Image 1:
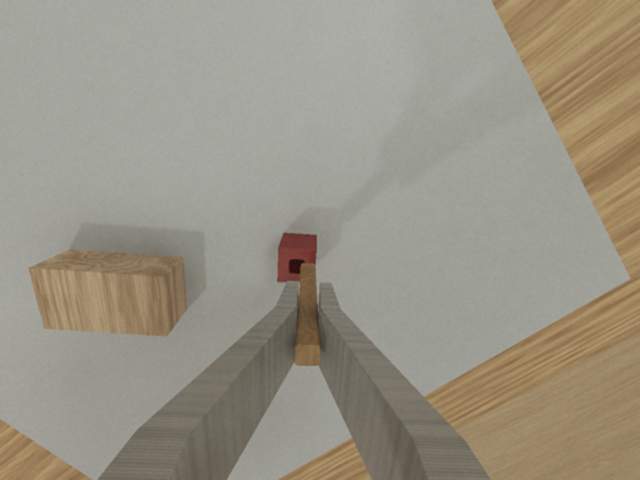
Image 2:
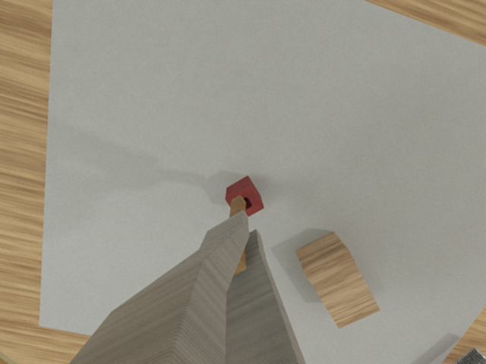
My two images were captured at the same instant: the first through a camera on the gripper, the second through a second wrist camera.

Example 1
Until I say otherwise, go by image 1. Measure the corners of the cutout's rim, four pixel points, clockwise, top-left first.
[288, 258], [305, 259], [304, 274], [288, 273]

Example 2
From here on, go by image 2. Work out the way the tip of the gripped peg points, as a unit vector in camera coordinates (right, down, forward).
[0.02, -0.31, 0.95]

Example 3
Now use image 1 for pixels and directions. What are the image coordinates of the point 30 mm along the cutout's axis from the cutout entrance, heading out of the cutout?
[292, 294]

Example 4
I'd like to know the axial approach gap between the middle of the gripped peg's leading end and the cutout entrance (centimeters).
0.66 cm

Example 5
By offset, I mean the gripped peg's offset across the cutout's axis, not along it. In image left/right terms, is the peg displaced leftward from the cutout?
No

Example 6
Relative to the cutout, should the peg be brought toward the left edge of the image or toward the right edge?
It should be brought toward the left edge.

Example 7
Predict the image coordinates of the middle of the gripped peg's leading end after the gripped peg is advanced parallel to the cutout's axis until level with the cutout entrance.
[308, 264]

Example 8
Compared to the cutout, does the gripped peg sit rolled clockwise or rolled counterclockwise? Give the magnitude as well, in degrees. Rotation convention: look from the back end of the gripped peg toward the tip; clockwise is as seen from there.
Counterclockwise, 1°

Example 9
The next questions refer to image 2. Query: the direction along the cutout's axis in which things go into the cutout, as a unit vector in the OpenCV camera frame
[-0.02, -0.30, 0.95]

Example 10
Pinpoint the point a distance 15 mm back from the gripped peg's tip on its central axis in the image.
[238, 211]

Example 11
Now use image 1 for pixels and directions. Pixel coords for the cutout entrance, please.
[296, 266]

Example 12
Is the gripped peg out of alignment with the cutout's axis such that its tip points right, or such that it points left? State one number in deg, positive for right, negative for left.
-1

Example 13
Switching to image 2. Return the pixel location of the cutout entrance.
[244, 204]

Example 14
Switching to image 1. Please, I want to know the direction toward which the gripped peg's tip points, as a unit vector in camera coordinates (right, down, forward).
[-0.02, -0.30, 0.96]

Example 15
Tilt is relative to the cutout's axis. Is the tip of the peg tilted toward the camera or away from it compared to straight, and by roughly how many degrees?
Away from the camera, 2°

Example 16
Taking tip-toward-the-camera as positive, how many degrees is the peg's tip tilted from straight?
-2 degrees

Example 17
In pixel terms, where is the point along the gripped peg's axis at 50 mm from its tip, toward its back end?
[307, 325]

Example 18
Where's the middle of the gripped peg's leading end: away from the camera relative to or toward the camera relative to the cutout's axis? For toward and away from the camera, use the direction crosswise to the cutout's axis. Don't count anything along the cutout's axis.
Toward

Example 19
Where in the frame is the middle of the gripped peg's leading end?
[308, 270]

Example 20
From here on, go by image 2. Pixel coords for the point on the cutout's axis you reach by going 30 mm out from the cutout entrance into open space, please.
[246, 224]

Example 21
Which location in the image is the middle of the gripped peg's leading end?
[238, 201]

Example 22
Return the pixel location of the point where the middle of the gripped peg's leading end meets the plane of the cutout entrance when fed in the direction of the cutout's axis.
[238, 198]
